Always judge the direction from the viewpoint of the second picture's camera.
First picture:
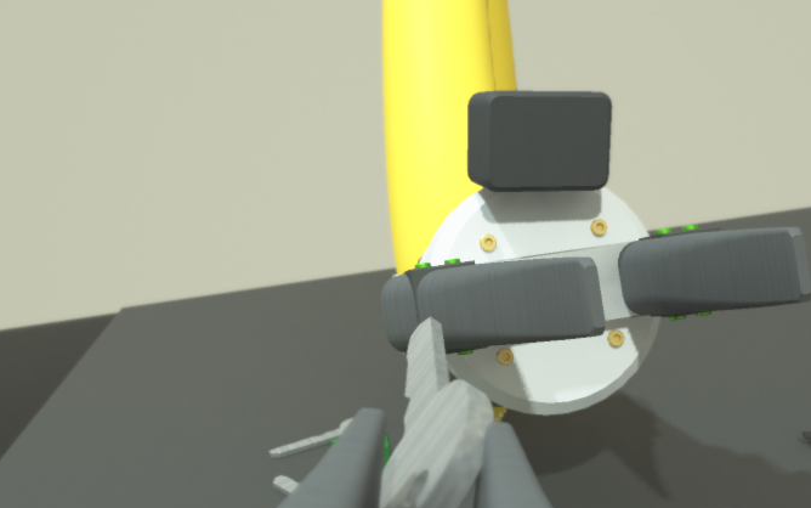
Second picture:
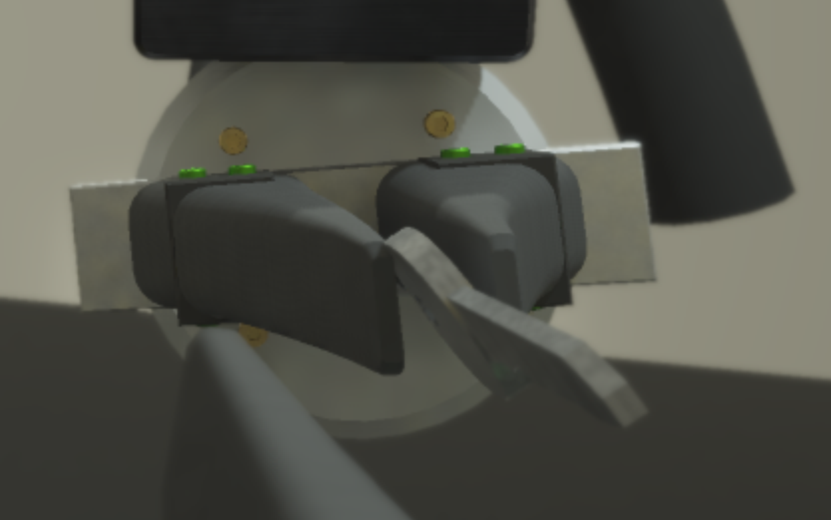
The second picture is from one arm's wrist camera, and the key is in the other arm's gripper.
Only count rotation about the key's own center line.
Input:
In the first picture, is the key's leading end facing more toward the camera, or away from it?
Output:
away
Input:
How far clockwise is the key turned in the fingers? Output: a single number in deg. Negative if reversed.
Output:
-29
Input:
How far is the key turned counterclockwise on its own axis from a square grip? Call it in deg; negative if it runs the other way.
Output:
29
